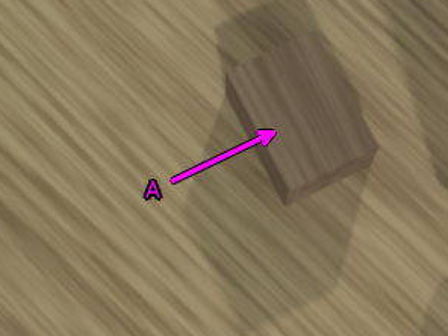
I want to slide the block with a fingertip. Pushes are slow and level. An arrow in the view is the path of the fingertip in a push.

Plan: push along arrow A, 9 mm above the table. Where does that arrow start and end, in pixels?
From [172, 180] to [272, 133]

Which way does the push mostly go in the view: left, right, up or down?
right

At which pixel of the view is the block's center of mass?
[299, 119]

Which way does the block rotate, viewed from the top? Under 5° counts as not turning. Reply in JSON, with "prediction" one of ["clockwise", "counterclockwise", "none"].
{"prediction": "none"}
